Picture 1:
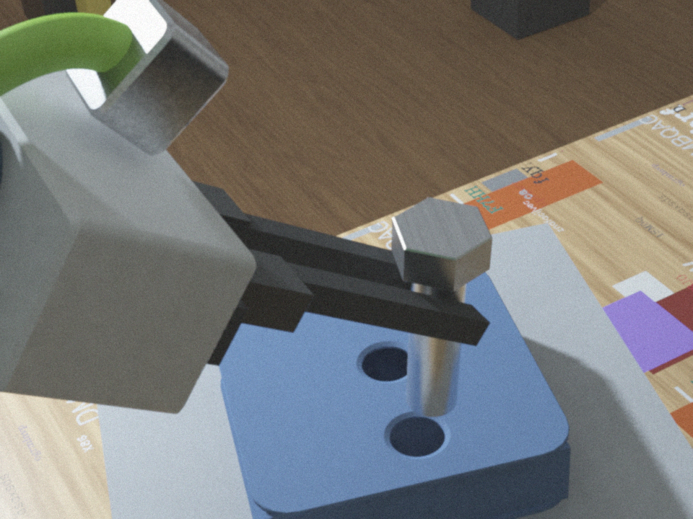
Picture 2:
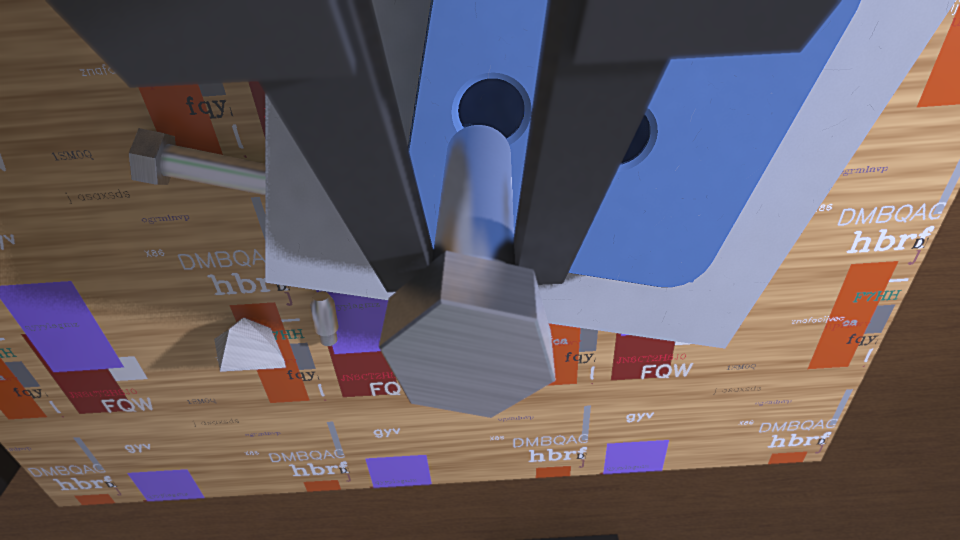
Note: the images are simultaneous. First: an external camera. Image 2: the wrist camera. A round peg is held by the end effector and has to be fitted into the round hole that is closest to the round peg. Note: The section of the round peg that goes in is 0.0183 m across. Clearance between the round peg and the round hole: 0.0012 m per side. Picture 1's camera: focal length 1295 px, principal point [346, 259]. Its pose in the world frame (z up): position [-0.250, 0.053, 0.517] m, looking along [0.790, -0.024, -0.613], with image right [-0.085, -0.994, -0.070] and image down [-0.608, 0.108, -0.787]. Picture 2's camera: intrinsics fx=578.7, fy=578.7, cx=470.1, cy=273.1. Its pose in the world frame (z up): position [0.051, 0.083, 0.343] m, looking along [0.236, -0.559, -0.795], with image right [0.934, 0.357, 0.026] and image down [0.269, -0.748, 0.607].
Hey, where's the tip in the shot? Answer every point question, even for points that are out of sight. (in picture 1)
[431, 402]
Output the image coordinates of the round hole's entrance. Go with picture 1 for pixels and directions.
[417, 434]
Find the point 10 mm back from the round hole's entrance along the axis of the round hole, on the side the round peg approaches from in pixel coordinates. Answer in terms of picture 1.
[416, 415]
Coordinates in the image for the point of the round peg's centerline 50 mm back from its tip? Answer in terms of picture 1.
[437, 297]
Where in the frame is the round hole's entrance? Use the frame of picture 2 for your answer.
[491, 112]
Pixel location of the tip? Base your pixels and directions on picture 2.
[478, 151]
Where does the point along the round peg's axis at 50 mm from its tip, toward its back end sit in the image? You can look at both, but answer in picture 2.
[473, 260]
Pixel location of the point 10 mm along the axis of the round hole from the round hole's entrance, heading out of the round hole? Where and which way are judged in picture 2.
[493, 125]
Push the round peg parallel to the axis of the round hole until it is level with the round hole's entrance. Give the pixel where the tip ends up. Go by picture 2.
[476, 125]
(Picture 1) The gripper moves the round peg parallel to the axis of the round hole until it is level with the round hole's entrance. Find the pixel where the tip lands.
[432, 438]
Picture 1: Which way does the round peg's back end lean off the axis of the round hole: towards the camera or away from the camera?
Towards
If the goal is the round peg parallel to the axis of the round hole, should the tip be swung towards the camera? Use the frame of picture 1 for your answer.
Yes
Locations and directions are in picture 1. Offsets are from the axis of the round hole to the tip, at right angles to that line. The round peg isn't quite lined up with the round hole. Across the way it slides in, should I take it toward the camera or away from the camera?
away
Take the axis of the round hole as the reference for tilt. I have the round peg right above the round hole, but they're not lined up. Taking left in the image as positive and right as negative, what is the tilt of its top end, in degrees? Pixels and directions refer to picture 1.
-4°
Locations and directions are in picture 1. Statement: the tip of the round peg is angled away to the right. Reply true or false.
false
